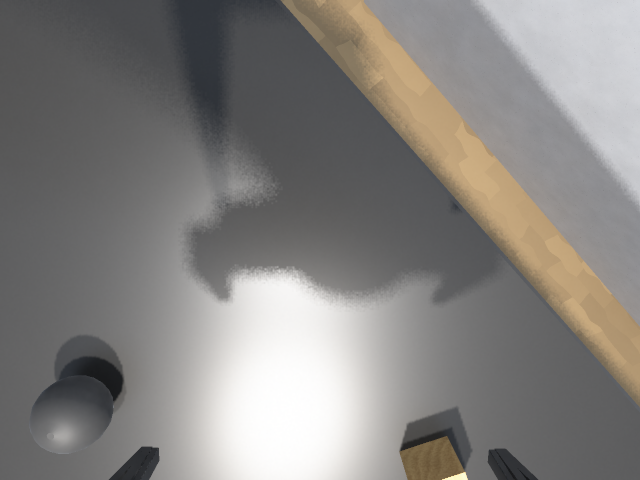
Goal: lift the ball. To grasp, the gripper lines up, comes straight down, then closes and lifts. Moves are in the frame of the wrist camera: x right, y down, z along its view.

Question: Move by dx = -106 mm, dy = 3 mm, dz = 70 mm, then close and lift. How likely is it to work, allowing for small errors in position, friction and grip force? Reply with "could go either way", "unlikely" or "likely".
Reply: unlikely

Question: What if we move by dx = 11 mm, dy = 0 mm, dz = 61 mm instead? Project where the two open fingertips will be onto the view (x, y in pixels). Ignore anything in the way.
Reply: [244, 377] and [455, 379]
